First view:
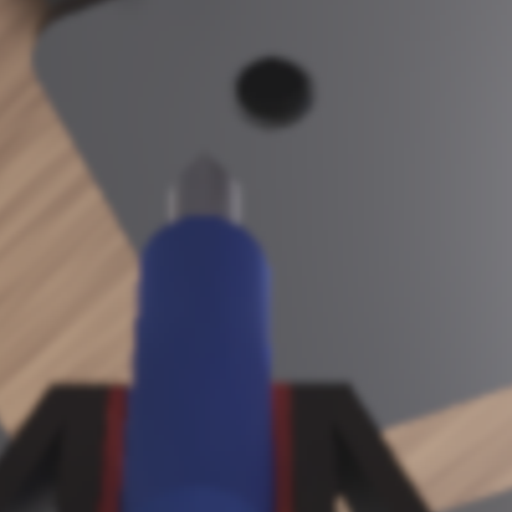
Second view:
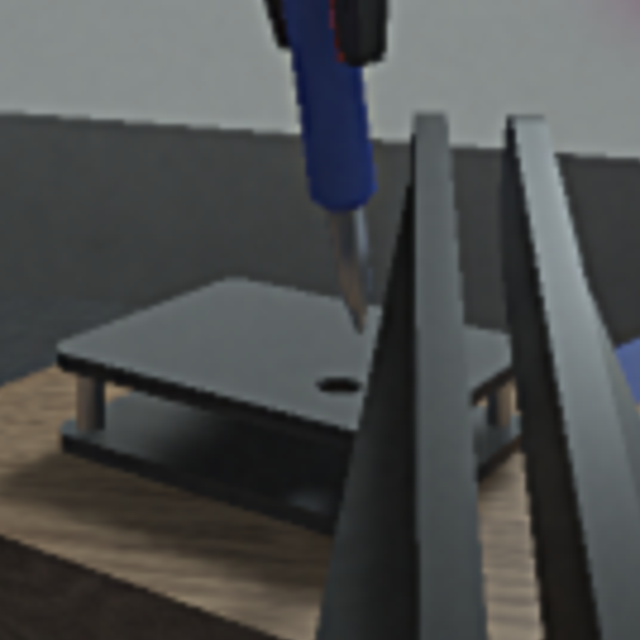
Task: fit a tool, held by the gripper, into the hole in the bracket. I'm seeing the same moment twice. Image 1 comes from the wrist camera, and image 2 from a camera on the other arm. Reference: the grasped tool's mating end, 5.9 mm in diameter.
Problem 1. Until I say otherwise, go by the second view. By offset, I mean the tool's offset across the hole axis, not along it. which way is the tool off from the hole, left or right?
right
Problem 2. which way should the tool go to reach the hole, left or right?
left
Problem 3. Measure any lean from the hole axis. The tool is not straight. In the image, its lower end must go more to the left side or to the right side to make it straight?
left
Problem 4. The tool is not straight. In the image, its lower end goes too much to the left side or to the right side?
right
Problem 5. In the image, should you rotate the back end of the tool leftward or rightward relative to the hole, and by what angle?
Rightward, 8°
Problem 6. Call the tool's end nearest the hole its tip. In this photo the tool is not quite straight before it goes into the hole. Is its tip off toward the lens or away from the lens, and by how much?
Away from the lens, 7°
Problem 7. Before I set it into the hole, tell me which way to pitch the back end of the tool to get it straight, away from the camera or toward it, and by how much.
Away from the camera by 7°
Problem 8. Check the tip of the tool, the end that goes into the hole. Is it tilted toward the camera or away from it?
Away from it
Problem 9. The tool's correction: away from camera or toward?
Away from the camera.
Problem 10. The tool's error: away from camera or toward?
Toward the camera.
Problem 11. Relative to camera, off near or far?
Near
